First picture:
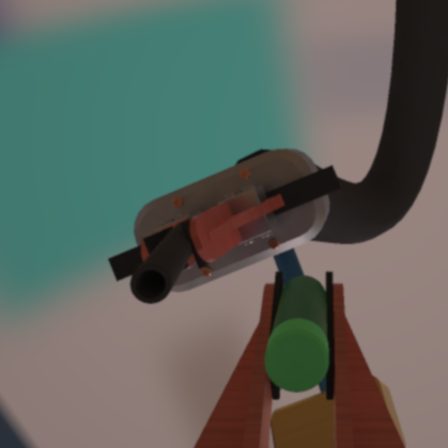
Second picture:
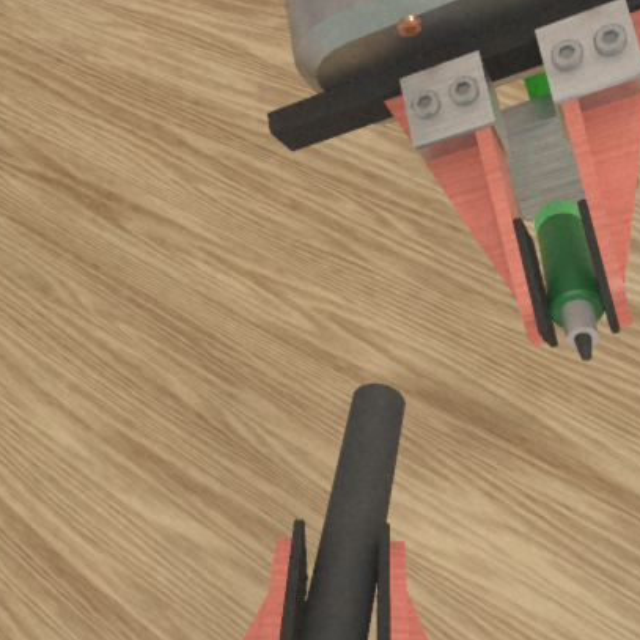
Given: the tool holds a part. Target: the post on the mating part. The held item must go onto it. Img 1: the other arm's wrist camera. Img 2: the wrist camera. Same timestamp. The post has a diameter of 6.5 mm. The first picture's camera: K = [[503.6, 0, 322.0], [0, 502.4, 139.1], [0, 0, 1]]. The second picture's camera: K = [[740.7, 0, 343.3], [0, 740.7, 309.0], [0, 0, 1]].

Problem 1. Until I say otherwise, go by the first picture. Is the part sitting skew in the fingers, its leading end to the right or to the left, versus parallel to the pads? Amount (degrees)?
Right, 8°
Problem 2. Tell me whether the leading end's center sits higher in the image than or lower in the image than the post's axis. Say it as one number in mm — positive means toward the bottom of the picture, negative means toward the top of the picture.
1
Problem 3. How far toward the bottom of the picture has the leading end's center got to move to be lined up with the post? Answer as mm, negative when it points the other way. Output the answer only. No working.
-1
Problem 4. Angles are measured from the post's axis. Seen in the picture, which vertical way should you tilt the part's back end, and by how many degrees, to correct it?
Down, 2°
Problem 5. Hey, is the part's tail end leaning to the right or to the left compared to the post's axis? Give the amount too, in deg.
Left, 6°
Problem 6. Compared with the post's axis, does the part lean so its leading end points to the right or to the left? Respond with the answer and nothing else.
Right
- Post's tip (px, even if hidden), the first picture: (305, 280)
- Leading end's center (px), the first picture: (150, 284)
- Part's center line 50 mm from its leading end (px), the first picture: (184, 238)
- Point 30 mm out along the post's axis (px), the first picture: (308, 253)
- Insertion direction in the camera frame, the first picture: [0.00, 0.02, -1.00]
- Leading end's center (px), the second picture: (379, 399)
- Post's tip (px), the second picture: (586, 357)
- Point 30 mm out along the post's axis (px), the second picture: (613, 491)
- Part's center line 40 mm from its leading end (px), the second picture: (342, 588)
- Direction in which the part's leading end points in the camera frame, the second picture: [0.18, -0.69, 0.70]
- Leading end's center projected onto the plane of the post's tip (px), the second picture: (379, 397)
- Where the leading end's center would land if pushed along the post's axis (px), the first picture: (149, 285)
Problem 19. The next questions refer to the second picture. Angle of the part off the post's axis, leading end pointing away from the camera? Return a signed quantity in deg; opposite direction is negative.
-3
